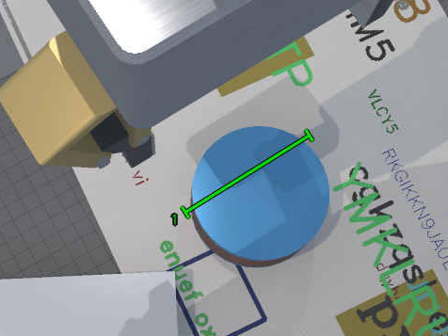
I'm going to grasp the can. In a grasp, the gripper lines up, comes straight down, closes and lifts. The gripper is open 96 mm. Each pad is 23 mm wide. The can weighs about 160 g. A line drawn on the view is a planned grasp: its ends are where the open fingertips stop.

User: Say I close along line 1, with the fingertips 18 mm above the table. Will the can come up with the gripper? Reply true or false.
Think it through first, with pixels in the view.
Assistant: Open fingertips: (185, 212) and (309, 135)
Way in: clear.
The fingers overlap it by 17 mm from their tips.
Width at the pads: 83 mm
Once gripped, the pads press on it about 5° from head-on.
Weight: about 160 g
Center of mass: (257, 198), 17 mm horizontally from the middle of where it's gripped
The pads can hold that.
Answer: true
